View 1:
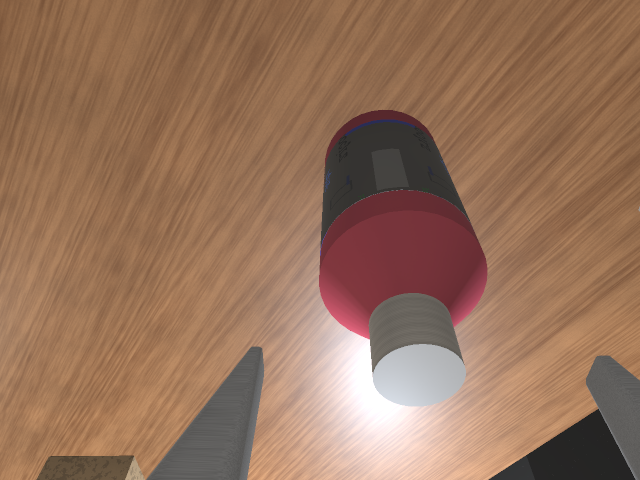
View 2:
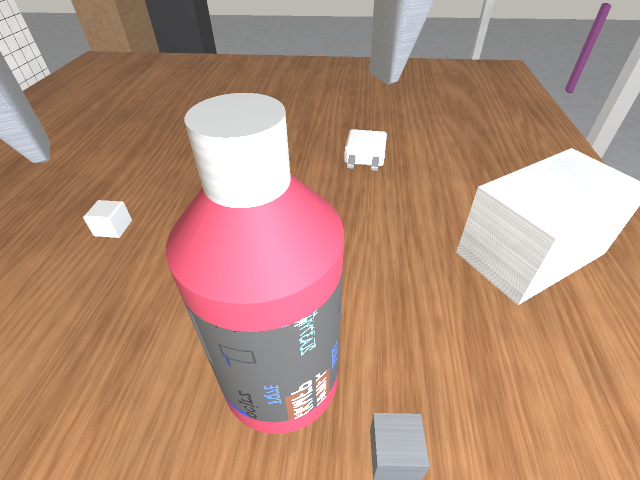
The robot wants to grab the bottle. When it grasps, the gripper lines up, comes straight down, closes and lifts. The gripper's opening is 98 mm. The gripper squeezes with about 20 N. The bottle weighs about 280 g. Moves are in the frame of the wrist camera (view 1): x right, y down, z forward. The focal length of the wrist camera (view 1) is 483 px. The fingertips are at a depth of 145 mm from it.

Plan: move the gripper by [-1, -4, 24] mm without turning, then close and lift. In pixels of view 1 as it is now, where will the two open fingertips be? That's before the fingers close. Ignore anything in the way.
[268, 330] and [548, 337]

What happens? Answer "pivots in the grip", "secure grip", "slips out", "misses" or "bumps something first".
secure grip

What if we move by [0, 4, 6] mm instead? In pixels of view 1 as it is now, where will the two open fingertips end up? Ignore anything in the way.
[265, 367] and [579, 375]

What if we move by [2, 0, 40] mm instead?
[279, 335] and [536, 341]

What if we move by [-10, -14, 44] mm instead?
[250, 296] and [501, 302]
